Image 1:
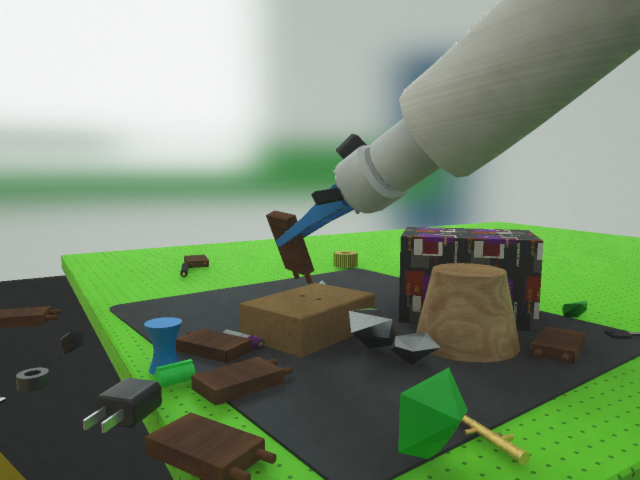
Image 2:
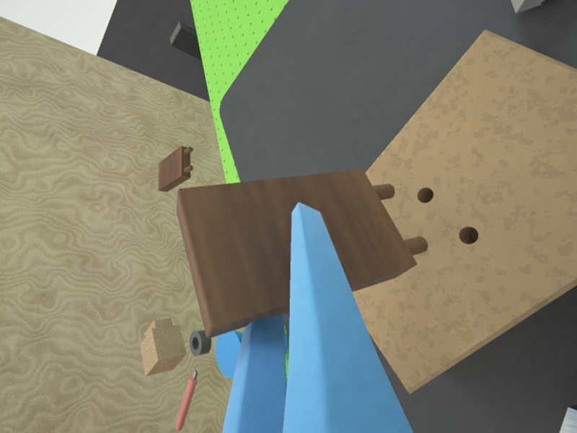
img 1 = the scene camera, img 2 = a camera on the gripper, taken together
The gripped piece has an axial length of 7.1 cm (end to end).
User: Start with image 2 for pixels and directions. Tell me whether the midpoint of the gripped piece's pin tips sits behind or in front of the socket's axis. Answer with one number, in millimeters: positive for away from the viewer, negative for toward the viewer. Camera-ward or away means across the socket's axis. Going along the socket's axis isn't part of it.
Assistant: 6
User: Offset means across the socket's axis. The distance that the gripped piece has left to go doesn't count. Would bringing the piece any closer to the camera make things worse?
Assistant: No
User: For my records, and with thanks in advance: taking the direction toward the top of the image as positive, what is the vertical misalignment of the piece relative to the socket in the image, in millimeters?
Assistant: -4 mm
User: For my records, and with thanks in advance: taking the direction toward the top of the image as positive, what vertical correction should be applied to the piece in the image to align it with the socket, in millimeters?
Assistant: +4 mm
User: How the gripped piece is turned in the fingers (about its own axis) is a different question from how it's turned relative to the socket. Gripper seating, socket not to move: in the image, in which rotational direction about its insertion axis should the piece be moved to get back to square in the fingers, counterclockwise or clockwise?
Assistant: Counterclockwise
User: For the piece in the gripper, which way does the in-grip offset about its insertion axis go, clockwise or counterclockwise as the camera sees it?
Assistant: clockwise
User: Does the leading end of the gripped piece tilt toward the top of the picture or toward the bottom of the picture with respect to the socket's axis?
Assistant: Up
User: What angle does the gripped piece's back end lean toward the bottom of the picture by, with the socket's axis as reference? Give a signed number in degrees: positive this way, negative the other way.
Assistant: 19
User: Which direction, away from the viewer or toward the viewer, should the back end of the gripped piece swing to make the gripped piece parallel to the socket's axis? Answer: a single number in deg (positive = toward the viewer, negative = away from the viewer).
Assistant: 14
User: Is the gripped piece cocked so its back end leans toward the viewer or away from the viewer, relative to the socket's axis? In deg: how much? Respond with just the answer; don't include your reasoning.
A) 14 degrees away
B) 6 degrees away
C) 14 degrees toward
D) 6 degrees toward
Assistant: A
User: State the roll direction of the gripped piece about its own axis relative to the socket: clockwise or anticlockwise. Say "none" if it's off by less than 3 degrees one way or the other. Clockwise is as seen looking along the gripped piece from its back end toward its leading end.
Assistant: Clockwise
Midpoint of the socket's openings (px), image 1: (310, 297)
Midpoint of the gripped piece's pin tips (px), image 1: (303, 280)
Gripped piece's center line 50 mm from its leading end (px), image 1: (287, 234)
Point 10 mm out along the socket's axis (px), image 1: (310, 287)
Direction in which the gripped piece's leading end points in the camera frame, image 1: [0.28, 0.87, 0.40]
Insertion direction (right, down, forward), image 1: [0.00, 0.99, 0.14]
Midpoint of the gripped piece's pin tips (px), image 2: (405, 216)
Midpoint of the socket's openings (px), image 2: (445, 214)
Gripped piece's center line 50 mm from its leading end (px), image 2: (270, 244)
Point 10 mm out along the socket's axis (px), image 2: (435, 211)
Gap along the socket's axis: 18 mm
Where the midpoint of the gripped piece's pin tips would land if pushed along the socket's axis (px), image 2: (426, 221)
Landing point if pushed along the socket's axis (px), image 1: (303, 298)
